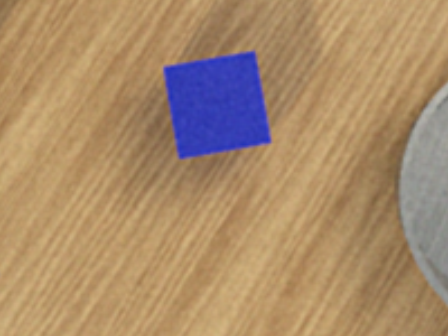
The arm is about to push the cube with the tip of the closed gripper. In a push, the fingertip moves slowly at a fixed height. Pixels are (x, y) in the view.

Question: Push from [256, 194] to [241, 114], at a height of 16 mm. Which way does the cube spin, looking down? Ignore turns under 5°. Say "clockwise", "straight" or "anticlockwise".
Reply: anticlockwise
